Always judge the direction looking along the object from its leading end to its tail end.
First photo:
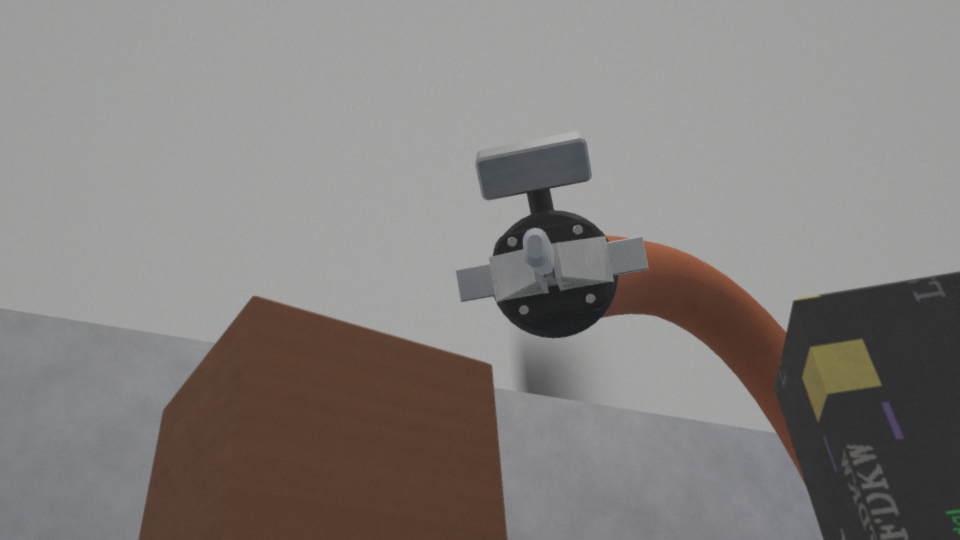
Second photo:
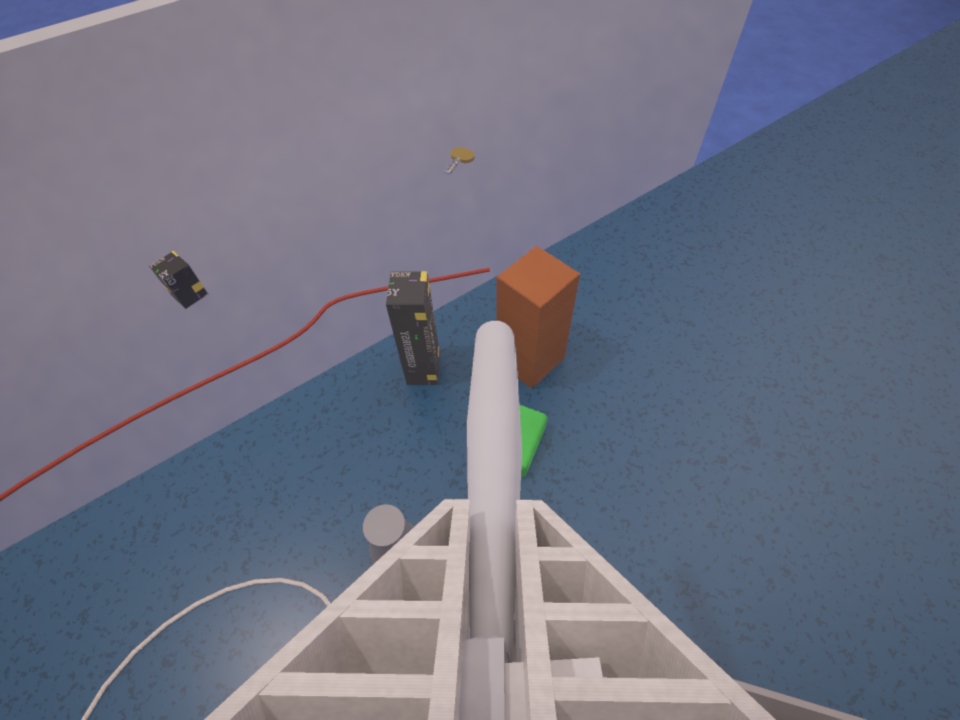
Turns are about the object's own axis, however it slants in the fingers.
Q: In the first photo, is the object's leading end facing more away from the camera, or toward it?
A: toward
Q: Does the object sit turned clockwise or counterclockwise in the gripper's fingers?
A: clockwise
